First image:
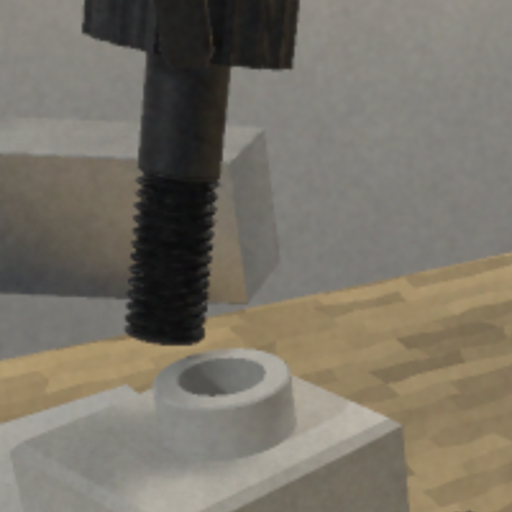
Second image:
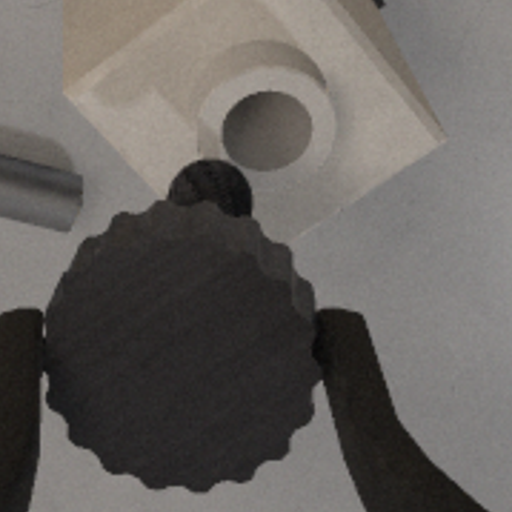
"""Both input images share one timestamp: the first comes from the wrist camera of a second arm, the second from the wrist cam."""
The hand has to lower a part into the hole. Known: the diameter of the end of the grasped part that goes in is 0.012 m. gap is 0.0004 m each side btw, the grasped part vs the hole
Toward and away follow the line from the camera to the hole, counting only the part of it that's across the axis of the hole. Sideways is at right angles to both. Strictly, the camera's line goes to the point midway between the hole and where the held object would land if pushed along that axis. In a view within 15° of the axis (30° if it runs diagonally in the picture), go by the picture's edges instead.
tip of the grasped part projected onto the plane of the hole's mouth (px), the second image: [208, 182]
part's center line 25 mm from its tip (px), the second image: [197, 262]
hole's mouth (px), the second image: [266, 131]
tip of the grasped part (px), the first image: [164, 335]
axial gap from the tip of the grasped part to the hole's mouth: 0.004 m
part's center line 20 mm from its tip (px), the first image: [176, 207]
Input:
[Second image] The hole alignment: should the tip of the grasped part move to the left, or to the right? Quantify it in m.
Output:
right, 0.010 m
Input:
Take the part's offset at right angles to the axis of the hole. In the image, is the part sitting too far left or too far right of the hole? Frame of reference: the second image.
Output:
Left
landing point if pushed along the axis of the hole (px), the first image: [168, 358]
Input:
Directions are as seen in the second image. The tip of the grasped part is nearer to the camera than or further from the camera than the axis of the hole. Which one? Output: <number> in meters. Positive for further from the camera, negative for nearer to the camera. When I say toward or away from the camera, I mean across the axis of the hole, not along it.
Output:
+0.006
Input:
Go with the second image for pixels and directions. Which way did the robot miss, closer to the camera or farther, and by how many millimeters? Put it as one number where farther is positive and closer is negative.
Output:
+6 mm
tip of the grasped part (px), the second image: [210, 196]
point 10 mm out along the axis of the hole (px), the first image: [212, 316]
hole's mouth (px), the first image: [221, 376]
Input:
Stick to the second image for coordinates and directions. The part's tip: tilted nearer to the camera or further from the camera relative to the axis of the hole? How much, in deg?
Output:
further, 14 deg
